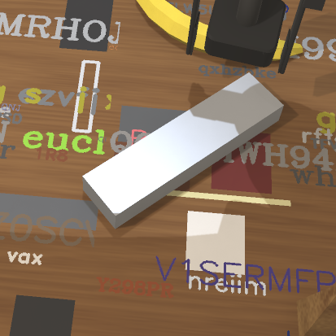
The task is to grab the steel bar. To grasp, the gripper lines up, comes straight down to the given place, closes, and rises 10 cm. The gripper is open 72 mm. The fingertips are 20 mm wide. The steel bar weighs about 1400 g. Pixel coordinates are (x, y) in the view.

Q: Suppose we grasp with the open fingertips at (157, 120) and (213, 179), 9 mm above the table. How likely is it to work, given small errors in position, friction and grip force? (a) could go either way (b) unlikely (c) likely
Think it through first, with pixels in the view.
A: Way in: clear.
The fingers overlap it by 14 mm from their tips.
Width at the pads: 43 mm
Once gripped, the pads press on it head-on.
Weight: about 1400 g
Center of mass: (185, 146), 1 mm horizontally from the middle of where it's gripped
The pads can hold that.
Answer: c
